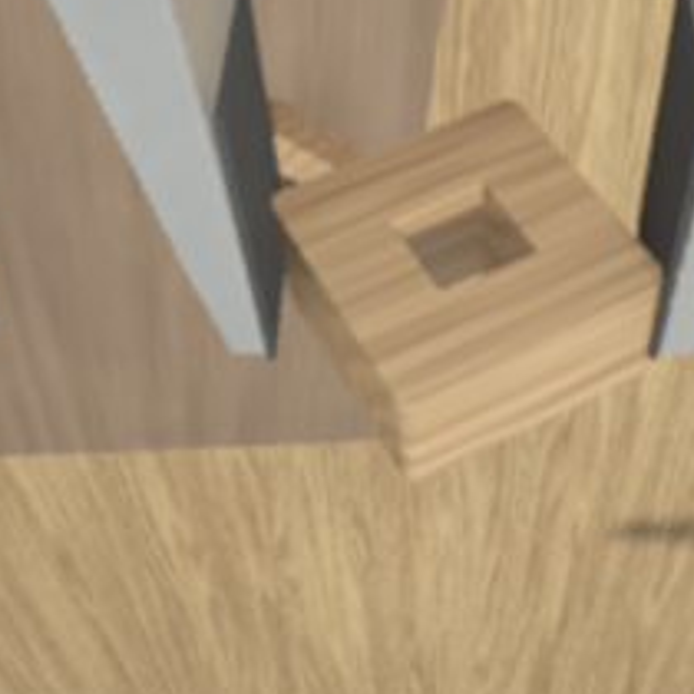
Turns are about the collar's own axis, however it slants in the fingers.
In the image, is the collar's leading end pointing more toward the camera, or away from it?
away

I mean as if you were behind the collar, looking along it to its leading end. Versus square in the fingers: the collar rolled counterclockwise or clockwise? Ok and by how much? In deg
30° counterclockwise
